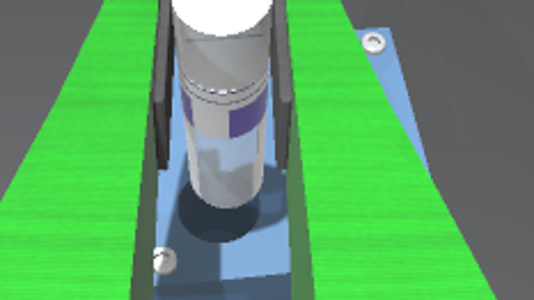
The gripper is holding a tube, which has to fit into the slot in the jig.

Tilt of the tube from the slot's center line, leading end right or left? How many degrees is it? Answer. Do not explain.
2° right
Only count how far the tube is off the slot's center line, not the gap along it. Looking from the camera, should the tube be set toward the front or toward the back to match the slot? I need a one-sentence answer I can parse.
It should be set toward the back.
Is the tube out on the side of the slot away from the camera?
No
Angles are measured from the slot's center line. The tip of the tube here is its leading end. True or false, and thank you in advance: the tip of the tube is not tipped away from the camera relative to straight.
False
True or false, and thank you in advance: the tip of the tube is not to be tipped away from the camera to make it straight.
True
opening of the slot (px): (218, 205)
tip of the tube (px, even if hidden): (226, 176)
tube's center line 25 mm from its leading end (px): (225, 123)
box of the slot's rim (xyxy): [177, 170, 260, 243]
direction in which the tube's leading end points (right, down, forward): [0.02, 0.57, 0.82]
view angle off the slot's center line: 28°
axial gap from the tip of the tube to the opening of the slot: 18 mm
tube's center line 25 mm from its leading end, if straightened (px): (229, 109)
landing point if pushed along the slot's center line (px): (224, 215)
